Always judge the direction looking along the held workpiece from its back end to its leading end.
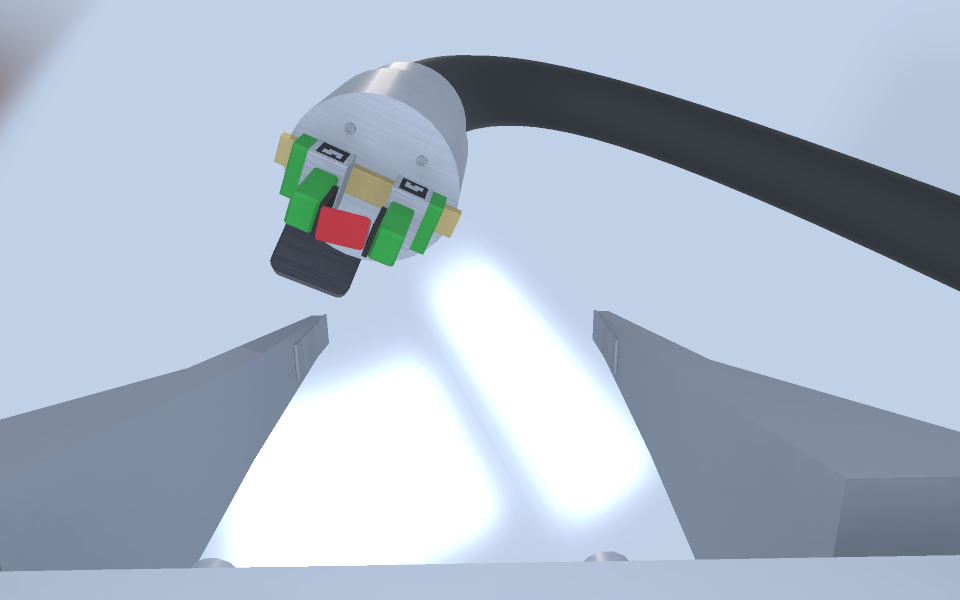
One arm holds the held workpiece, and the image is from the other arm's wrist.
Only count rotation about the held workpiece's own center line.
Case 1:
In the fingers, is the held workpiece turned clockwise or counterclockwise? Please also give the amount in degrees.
9° clockwise
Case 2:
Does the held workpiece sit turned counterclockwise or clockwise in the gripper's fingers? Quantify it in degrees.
9° clockwise
